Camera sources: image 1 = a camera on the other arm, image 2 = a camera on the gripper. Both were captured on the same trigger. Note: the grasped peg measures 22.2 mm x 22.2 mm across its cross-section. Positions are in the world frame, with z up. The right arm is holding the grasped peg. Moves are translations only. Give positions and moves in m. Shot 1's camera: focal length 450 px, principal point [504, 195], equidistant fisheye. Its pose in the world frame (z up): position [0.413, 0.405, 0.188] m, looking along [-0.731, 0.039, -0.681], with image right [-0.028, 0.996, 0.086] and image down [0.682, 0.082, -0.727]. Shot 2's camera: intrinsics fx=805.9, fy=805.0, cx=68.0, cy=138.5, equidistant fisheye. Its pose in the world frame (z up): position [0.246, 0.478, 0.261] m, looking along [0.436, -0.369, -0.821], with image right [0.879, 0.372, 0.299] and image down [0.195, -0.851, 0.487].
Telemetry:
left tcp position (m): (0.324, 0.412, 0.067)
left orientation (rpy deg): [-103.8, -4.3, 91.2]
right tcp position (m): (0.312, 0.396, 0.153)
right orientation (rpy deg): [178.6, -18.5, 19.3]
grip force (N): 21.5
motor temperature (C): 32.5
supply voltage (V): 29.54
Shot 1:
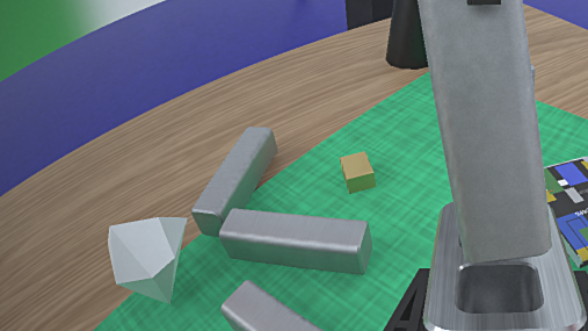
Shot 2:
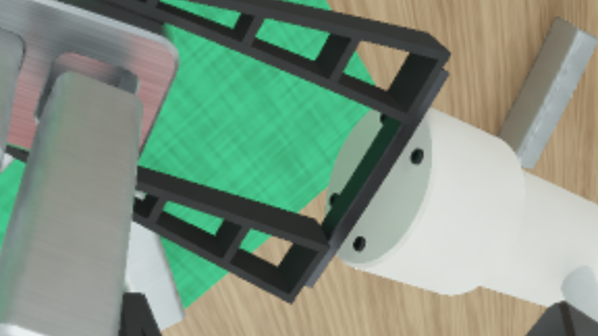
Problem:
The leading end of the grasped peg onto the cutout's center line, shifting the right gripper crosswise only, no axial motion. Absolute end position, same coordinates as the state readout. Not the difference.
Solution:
(0.312, 0.394, 0.153)
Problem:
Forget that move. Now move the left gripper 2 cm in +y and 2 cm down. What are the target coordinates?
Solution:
(0.324, 0.432, 0.047)
